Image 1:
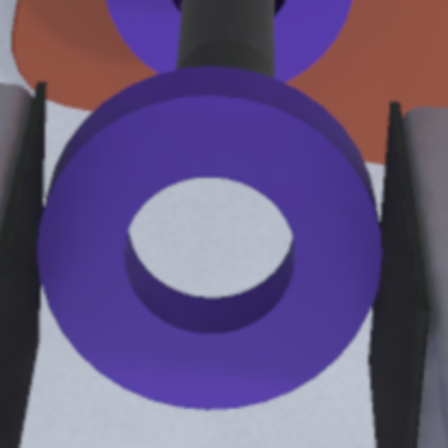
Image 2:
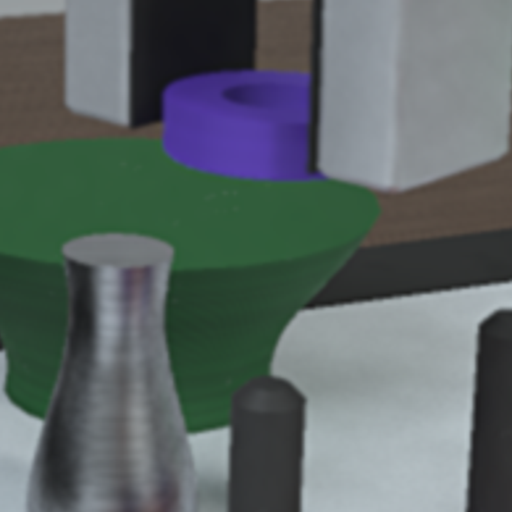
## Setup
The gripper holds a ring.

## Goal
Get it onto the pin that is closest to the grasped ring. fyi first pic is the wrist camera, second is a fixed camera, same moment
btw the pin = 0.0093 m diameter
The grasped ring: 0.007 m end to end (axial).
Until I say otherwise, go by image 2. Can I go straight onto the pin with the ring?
Yes. It's lined up and straight, so guide it straight on.
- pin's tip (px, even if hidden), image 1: (224, 95)
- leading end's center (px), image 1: (211, 221)
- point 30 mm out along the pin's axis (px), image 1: (219, 226)
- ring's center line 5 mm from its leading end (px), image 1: (210, 247)
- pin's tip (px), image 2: (269, 383)
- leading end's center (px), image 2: (274, 151)
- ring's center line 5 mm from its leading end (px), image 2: (276, 110)
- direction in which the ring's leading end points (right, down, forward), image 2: [-0.03, 0.97, 0.26]
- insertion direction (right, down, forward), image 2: [-0.03, 0.96, 0.26]
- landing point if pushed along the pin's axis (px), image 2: (265, 381)
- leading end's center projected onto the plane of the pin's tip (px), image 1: (217, 95)
